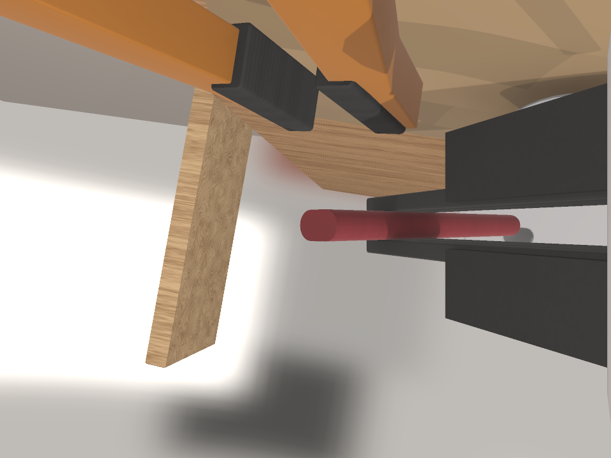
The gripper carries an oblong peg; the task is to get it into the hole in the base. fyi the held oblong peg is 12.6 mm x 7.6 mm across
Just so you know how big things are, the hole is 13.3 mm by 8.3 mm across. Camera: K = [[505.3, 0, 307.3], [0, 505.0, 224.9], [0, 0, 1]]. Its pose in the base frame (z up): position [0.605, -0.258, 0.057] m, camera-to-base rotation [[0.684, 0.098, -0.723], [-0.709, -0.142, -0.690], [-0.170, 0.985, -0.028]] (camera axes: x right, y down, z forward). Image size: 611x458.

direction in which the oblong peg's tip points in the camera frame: [0.73, 0.00, 0.68]

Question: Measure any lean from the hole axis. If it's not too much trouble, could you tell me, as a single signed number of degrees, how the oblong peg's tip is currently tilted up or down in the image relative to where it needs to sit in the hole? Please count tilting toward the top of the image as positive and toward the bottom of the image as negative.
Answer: +8°

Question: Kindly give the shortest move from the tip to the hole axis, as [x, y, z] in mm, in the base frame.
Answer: [-12.7, 0.0, 0.1]

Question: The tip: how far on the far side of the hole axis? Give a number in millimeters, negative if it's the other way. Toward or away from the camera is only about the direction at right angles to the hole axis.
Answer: -12.4

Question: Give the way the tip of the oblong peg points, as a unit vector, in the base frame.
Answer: [0.01, -0.99, -0.14]
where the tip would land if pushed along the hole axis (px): [547, 239]

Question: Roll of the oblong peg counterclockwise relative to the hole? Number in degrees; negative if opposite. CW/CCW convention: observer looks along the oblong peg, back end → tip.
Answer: 6
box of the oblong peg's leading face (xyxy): [487, 214, 520, 235]
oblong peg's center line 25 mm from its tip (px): [468, 225]
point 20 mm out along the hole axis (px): [497, 230]
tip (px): [503, 225]
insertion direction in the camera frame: [0.71, 0.14, 0.69]
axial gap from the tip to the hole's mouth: 41.8 mm
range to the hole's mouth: 24.1 cm
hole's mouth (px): [517, 236]
